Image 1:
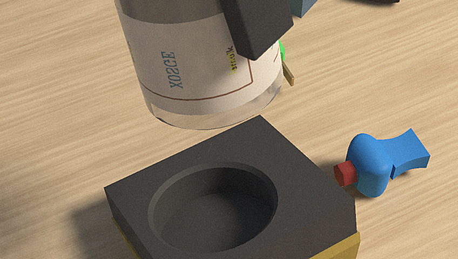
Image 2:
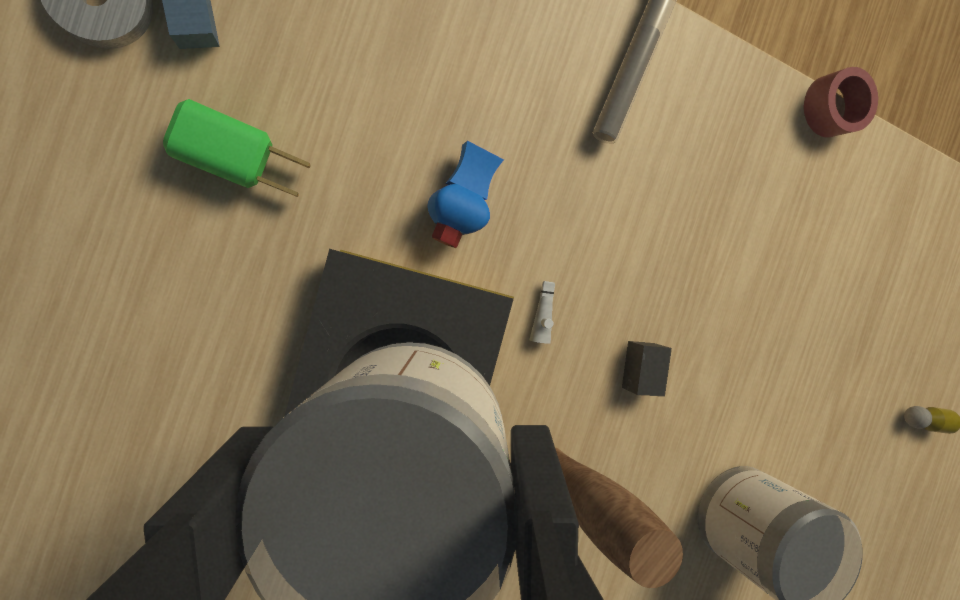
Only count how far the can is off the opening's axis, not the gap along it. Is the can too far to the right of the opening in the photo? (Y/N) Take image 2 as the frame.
Y

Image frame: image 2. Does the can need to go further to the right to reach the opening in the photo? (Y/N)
N

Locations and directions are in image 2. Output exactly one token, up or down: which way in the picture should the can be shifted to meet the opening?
down

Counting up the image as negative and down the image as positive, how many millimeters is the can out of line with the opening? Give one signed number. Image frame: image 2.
-1.4 mm

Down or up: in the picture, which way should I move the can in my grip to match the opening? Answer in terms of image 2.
down

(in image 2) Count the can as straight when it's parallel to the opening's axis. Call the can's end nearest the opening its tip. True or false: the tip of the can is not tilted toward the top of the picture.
False

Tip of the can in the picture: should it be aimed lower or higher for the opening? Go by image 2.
lower
